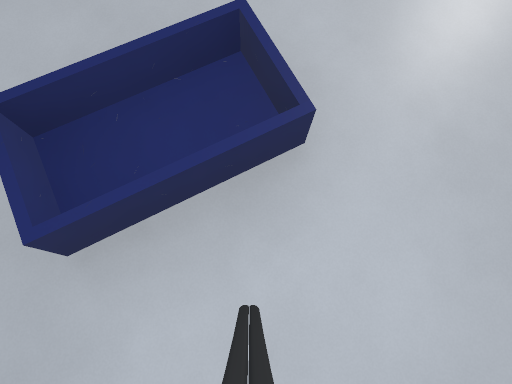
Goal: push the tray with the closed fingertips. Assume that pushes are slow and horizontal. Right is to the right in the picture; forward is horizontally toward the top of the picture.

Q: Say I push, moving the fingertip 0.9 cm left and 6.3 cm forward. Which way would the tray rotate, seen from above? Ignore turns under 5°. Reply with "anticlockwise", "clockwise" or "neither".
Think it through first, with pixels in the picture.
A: The push goes from (249, 309) to (225, 126).
In the picture, it goes mostly up.
The center of mass is at (159, 128). Projected to the push's height, it's at (157, 124).
The push's line passes right of the center of mass.
Pushing up, right of the center of mass, turns it counterclockwise.
Answer: anticlockwise
